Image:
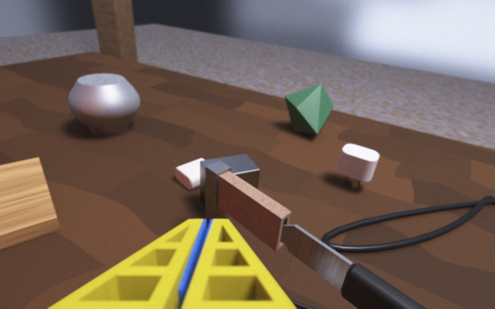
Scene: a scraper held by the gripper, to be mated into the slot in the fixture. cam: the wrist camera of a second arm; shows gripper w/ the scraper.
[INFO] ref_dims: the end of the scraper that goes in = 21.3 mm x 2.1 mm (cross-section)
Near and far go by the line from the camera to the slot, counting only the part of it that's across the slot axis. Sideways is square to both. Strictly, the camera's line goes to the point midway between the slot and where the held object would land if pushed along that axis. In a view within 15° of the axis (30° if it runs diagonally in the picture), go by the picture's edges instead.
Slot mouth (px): (283, 232)
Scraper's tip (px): (282, 231)
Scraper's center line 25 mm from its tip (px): (316, 255)
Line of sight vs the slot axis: 67 deg
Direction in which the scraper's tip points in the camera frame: [-0.71, -0.40, 0.58]
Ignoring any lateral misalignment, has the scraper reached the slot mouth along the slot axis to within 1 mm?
No
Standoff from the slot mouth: 0.42 cm
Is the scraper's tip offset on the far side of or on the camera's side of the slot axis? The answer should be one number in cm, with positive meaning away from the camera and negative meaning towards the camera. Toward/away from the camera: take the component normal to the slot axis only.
-1.24
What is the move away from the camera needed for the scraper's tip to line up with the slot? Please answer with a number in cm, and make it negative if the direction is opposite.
1.24
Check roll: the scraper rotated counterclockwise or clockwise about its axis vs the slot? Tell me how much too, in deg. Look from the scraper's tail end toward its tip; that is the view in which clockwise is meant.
0 deg
